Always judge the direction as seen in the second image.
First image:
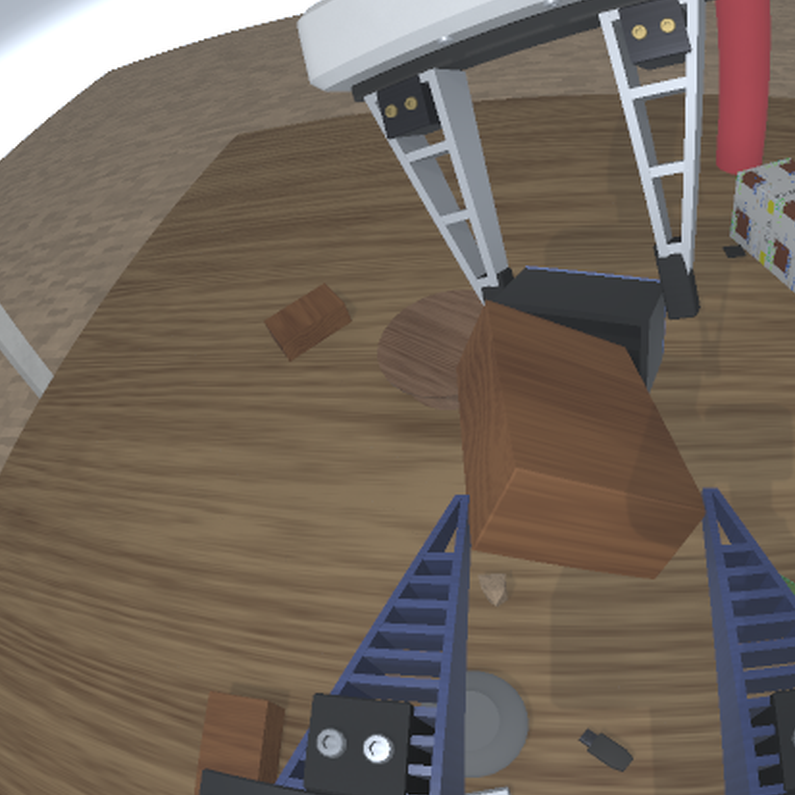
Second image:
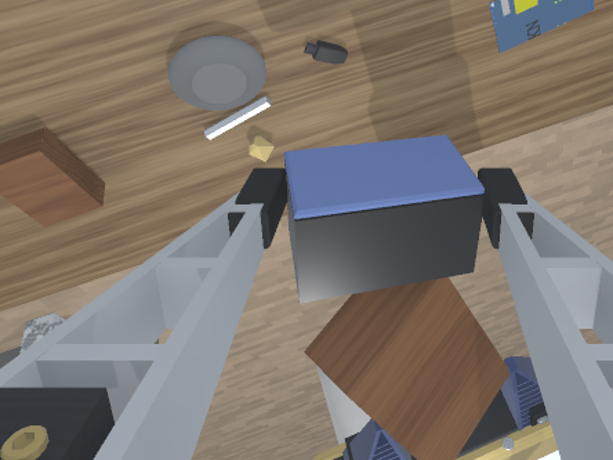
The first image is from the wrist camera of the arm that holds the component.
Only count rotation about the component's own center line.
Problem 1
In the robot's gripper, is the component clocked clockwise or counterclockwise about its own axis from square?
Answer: Counterclockwise
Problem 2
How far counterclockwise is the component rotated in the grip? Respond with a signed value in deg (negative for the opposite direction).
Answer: 28.2
